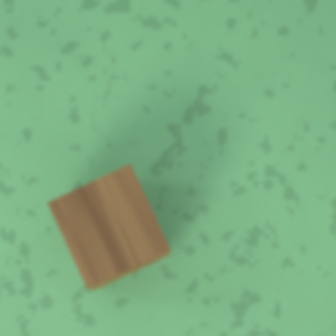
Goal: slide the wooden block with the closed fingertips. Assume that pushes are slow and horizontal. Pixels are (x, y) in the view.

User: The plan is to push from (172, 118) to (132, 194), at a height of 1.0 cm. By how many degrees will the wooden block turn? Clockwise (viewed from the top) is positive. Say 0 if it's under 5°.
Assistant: -9
